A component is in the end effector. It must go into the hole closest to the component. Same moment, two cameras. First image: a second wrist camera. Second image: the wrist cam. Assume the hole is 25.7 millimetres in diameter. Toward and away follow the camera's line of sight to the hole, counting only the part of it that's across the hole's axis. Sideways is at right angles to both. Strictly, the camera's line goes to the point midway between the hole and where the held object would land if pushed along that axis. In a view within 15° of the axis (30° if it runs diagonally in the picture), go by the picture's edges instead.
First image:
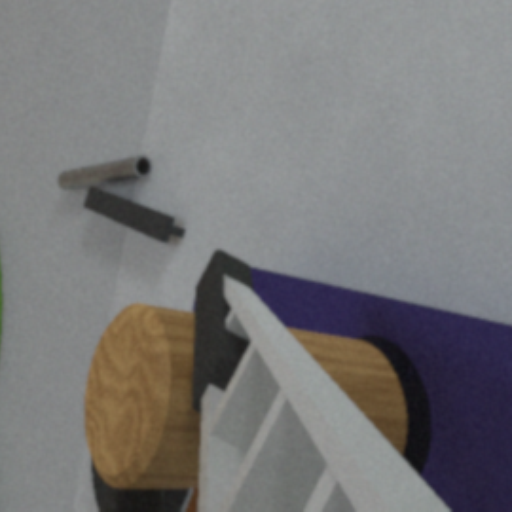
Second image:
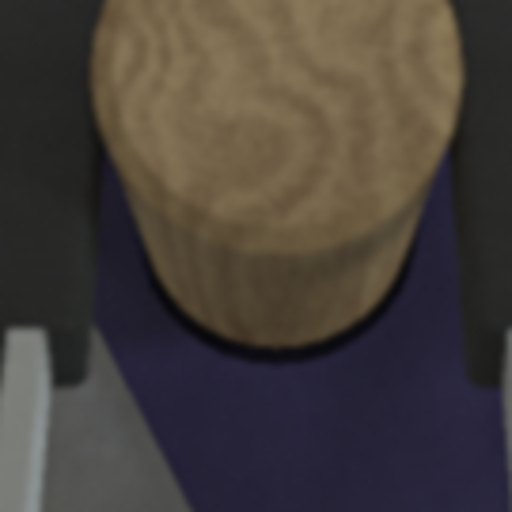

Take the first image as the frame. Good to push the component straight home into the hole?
Yes. It's lined up and straight, so slide it straight in.
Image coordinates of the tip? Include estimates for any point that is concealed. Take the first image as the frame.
(361,409)
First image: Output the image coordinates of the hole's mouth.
(376,409)
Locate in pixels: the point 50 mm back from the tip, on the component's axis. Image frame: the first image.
(157,391)
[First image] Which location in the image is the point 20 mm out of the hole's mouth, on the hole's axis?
(307,403)
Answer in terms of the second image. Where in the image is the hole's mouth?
(276,216)
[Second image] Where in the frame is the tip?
(277,210)
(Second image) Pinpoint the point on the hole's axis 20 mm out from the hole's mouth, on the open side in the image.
(276,176)
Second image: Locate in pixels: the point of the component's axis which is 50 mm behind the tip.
(276,86)
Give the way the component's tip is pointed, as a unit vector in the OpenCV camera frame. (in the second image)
[0.00, 0.37, 0.93]
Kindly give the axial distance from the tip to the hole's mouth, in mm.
5 mm
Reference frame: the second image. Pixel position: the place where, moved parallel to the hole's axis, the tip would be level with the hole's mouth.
(277,219)
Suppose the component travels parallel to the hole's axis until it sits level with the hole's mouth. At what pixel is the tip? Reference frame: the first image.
(377,410)
